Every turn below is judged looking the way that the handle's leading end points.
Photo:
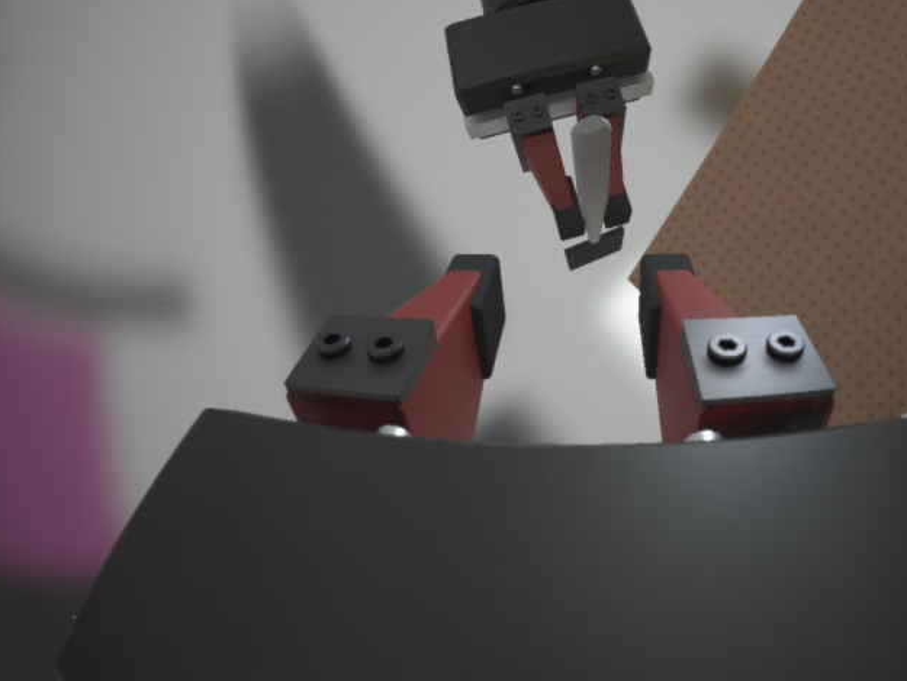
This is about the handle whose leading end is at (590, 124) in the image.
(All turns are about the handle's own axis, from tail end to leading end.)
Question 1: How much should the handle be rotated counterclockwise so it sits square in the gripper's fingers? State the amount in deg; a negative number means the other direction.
7
